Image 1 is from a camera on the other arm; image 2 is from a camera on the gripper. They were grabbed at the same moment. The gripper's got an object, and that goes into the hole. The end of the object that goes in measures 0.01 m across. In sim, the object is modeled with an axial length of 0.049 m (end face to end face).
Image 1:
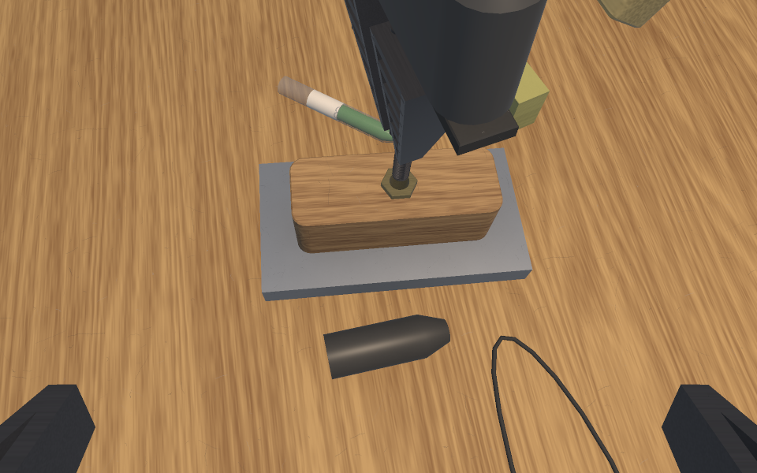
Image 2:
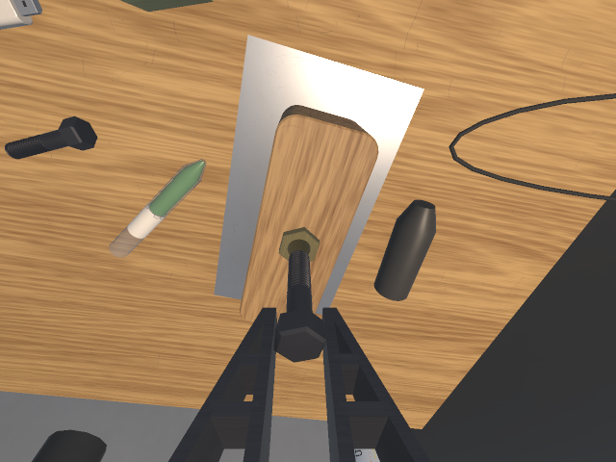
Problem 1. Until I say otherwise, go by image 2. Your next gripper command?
It's lined up and straight, so push it straight in.
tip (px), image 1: (400, 174)
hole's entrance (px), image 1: (399, 181)
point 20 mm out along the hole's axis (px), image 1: (402, 162)
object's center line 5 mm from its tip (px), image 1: (401, 169)
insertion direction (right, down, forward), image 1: [-0.04, 0.42, 0.91]
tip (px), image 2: (299, 258)
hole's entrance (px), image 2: (299, 249)
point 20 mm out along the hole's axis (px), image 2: (298, 274)
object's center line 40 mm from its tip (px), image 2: (299, 325)
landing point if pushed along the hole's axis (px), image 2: (299, 249)
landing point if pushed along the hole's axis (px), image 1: (399, 181)
